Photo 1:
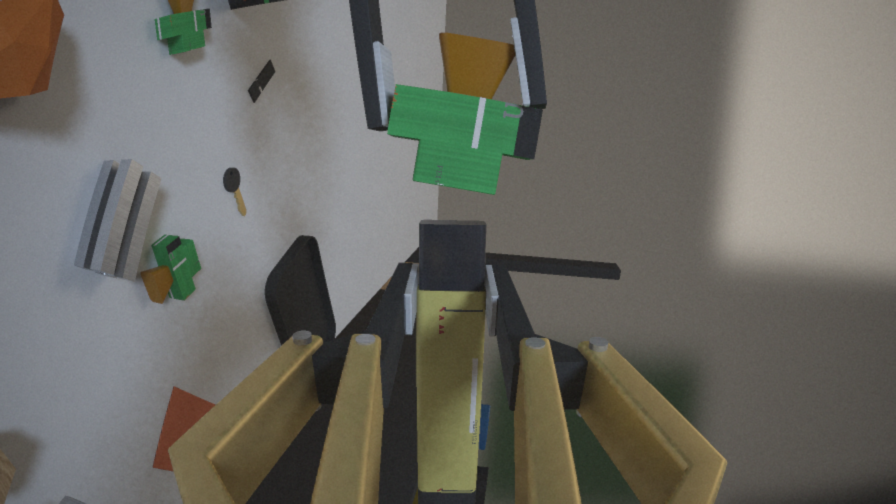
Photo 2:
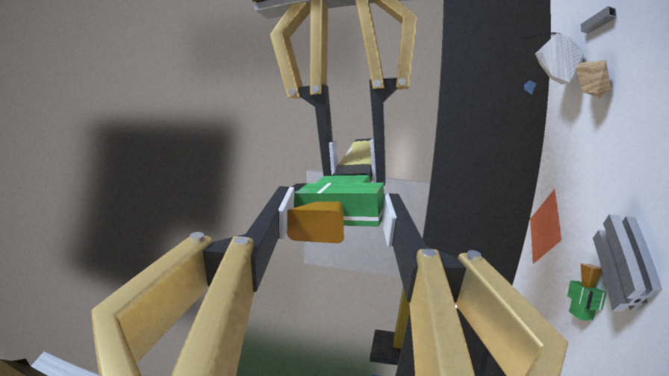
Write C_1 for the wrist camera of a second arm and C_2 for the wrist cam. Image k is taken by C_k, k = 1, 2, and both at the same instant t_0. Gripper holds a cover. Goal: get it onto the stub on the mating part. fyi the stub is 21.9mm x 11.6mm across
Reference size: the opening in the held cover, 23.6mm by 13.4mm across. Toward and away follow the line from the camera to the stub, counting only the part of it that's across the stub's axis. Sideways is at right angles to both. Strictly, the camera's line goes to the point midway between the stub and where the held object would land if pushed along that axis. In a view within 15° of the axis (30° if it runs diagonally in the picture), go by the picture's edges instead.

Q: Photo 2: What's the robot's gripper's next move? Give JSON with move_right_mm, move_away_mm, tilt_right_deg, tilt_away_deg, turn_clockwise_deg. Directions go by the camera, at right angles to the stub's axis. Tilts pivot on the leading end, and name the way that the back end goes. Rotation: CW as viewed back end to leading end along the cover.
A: {"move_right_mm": 0.0, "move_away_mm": 0.0, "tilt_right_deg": 8, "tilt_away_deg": -4, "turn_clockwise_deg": 0}

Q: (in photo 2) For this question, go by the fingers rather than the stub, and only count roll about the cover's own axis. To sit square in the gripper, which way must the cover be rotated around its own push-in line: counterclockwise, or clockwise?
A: It must be rotated clockwise, by 10.0 degrees.

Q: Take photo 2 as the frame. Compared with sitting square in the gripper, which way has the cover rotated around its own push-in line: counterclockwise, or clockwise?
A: It has rotated counterclockwise, by 10.0 degrees.

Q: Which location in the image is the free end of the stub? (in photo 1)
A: (452, 222)

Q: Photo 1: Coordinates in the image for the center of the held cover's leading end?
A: (453, 186)

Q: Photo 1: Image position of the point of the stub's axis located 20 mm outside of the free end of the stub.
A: (454, 161)

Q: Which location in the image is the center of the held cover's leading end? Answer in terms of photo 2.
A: (347, 189)

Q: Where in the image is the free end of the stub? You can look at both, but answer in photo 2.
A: (350, 183)

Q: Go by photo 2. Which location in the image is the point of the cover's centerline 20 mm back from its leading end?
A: (335, 202)

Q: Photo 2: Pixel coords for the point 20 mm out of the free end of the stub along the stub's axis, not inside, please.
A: (344, 194)

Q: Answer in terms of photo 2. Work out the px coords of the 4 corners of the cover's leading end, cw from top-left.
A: (322, 175), (369, 175), (371, 204), (326, 203)

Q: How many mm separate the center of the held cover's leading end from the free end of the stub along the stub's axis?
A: 12 mm

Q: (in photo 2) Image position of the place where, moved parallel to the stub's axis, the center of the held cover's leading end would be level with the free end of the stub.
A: (350, 183)

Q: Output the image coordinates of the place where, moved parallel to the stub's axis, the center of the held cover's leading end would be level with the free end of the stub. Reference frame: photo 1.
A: (452, 222)

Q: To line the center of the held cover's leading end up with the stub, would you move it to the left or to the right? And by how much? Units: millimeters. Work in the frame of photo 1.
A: 0 mm
